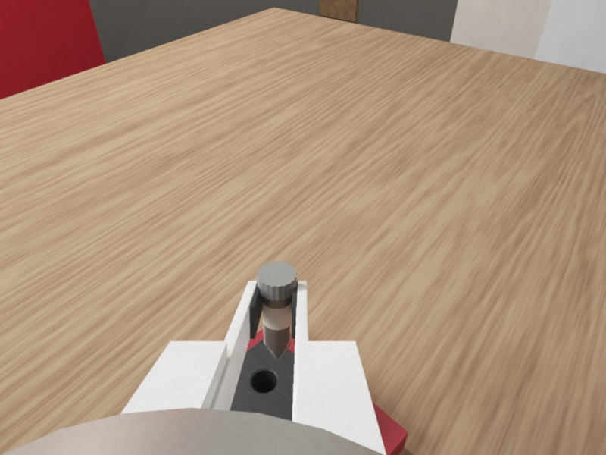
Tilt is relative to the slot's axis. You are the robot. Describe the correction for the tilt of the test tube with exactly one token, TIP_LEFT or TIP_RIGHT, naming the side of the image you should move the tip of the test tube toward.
TIP_RIGHT

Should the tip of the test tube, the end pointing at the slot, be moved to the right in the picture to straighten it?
Yes

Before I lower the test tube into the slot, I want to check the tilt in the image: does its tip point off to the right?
No

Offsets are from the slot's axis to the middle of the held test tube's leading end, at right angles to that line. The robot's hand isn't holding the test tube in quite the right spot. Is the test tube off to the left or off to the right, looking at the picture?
It's off to the right.

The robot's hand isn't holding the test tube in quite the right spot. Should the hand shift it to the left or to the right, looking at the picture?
It should shift it to the left.

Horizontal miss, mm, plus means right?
7 mm

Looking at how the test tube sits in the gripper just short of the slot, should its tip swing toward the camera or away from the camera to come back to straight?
Its tip should swing 5° away from the camera.

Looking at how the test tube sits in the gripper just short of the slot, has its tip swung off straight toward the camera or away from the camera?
Its tip has swung 5° toward the camera.

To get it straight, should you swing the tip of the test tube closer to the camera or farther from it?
farther

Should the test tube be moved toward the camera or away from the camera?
away from the camera
